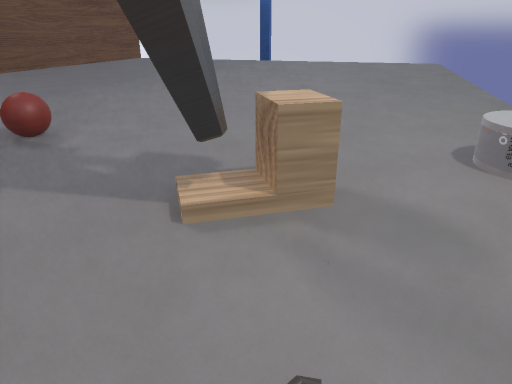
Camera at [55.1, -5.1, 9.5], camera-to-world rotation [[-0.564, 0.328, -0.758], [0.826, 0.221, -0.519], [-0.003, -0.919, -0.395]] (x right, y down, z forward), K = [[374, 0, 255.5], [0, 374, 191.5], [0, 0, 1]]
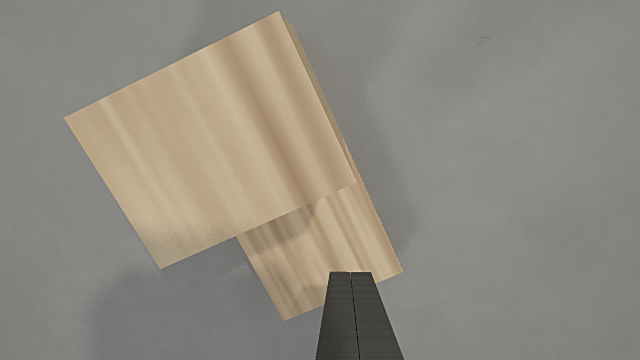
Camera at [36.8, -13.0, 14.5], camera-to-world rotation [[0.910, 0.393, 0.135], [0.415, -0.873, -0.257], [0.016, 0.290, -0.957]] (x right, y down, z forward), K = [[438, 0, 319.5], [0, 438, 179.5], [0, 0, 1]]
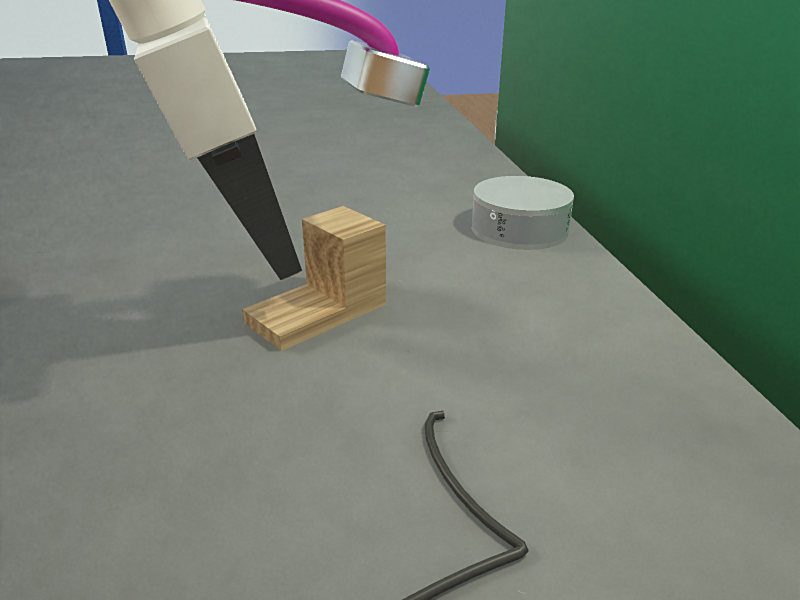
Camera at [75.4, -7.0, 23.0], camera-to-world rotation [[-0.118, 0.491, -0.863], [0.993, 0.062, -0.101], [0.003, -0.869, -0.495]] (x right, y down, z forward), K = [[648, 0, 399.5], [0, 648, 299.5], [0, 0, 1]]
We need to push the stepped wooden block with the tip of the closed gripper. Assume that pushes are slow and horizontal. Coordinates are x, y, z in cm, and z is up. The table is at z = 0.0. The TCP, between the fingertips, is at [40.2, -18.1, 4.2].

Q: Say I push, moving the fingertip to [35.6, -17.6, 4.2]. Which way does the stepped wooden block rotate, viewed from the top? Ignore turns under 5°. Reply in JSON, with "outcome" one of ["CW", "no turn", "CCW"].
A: {"outcome": "CW"}

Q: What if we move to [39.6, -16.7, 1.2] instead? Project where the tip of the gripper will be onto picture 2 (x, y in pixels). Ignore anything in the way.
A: [343, 195]
